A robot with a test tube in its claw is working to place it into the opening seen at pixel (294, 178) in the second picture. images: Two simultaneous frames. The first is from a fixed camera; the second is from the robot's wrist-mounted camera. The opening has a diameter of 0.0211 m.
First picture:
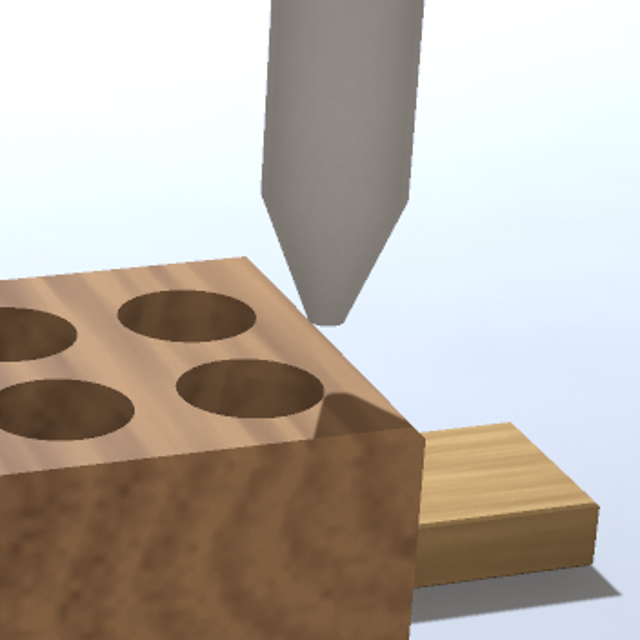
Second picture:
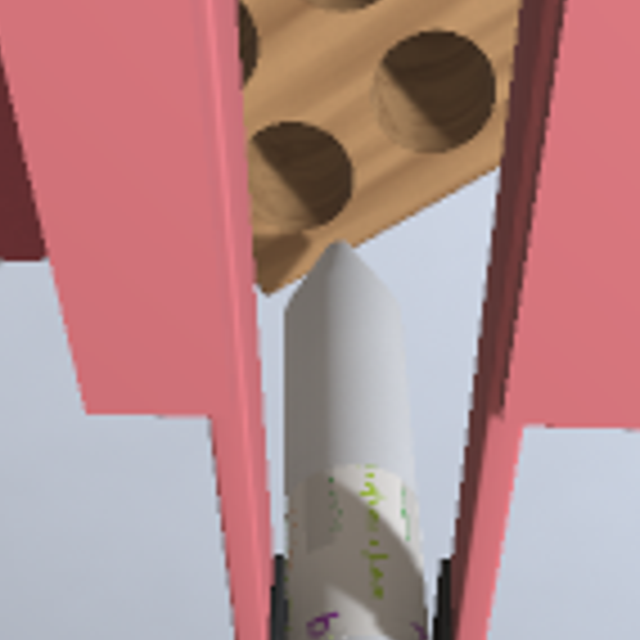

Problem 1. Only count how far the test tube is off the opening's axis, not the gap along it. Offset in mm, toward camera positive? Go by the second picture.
-9 mm
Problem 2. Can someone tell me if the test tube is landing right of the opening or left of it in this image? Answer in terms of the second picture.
It's landing right of it.
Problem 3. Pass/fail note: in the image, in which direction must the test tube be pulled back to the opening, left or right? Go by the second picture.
Left
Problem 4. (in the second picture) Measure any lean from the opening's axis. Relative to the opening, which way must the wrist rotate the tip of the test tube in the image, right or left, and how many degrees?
Right, 2 degrees
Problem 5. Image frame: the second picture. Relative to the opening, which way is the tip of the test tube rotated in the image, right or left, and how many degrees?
Left, 2 degrees
